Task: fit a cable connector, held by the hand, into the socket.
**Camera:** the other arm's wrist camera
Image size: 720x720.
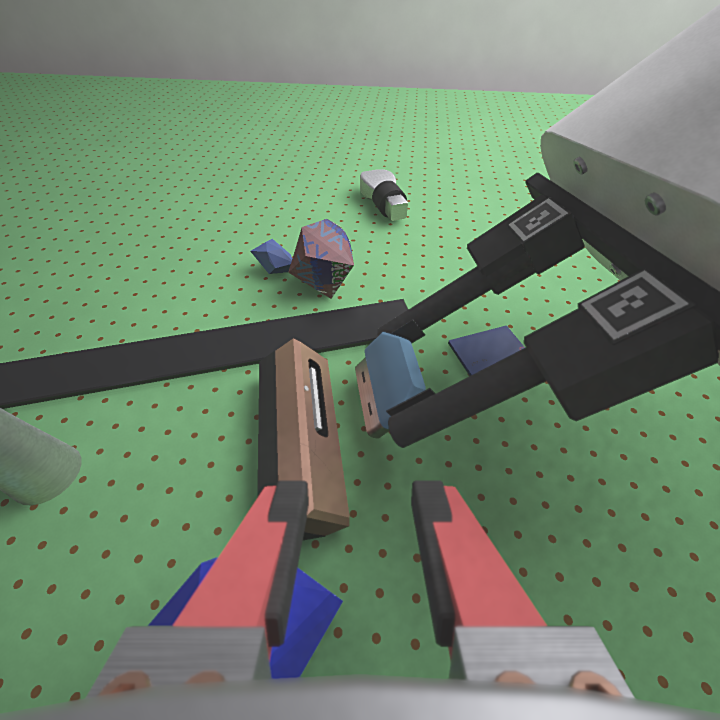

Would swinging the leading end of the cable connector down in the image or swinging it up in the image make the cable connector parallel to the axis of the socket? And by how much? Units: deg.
9° up
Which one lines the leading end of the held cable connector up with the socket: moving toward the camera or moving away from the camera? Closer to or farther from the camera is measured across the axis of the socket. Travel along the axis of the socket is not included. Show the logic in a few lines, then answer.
Leading end at (366, 400), socket at (317, 395)
Gap along the axis ≈ 9.8 mm
Pushed straight in, it lands at (347, 410)
Its miss has a component of 18.3 px away from the camera
Scale that way ≈ 1.26 px/mm
Offset = 18.3 / 1.26 = 14.5 mm
So: toward
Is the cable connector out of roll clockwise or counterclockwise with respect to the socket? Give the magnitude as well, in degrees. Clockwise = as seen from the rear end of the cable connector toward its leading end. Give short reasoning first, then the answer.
Across its leading end, its midline runs from (360, 366) to (374, 438)
Matched to the socket, that would run from (360, 367) to (373, 438)
So it's rolled about 1° counterclockwise
So: 1° counterclockwise
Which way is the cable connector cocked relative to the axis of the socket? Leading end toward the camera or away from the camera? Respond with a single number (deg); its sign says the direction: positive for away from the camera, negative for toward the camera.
+14
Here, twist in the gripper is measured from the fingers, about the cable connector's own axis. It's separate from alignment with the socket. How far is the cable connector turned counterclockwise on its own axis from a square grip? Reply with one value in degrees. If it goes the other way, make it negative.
+12
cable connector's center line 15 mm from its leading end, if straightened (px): (398, 382)
